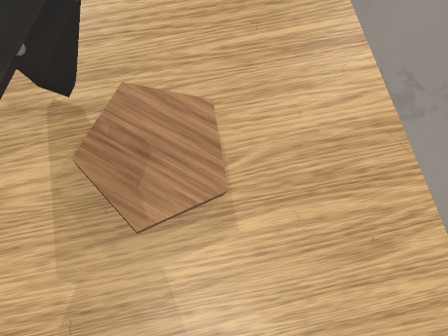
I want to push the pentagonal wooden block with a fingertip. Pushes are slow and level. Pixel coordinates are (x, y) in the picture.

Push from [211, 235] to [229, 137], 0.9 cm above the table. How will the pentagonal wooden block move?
It slides, and turns counterclockwise by about 40° (seen from above).
